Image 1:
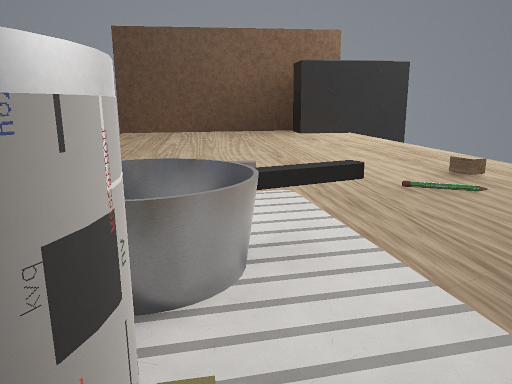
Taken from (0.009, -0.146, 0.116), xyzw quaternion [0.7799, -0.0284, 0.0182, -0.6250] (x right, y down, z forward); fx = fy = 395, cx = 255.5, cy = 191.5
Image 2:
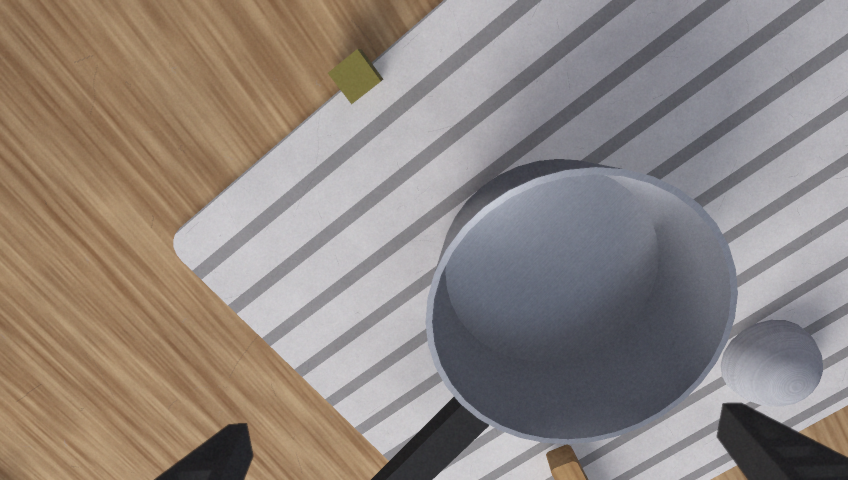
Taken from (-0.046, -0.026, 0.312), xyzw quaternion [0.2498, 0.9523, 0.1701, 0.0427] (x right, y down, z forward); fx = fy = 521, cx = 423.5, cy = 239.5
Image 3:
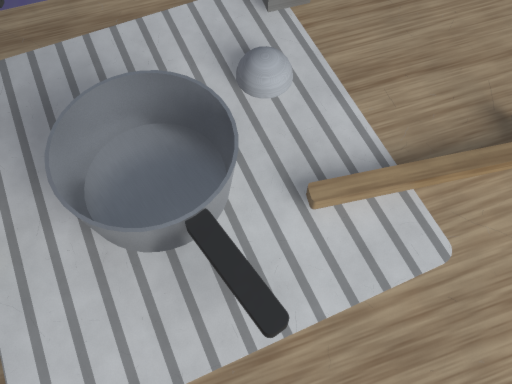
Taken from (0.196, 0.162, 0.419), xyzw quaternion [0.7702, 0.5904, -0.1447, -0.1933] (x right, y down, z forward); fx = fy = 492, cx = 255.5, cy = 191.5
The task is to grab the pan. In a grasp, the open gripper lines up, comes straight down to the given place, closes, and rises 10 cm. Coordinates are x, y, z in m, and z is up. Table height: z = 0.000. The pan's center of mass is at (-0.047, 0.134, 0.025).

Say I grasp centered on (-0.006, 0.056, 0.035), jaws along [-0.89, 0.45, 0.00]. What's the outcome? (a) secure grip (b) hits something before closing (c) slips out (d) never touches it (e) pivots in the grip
e
